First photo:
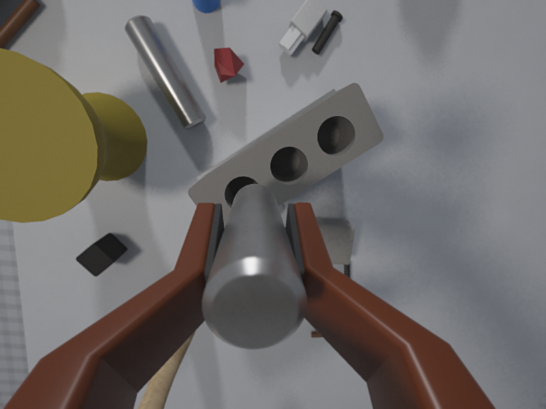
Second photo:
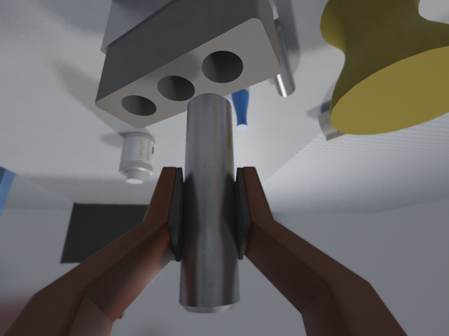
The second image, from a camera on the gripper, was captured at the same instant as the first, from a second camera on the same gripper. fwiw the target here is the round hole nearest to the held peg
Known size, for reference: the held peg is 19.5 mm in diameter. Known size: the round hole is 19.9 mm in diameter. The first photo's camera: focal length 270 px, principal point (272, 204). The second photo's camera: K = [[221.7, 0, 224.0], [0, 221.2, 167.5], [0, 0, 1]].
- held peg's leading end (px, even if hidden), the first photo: (255, 204)
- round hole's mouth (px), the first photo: (243, 194)
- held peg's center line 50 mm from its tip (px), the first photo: (255, 249)
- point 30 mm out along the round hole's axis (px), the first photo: (240, 210)
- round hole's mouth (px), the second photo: (222, 68)
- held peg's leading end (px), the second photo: (209, 104)
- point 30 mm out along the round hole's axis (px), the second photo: (223, 122)
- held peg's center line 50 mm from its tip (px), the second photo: (209, 219)
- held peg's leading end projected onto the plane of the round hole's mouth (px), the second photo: (209, 68)
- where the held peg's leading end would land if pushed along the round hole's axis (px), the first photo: (254, 194)
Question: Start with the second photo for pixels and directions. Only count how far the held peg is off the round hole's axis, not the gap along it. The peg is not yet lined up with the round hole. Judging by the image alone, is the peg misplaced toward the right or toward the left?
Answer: Toward the left
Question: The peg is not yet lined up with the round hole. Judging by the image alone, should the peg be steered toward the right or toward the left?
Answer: Toward the right
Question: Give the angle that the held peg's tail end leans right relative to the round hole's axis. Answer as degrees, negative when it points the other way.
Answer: 0
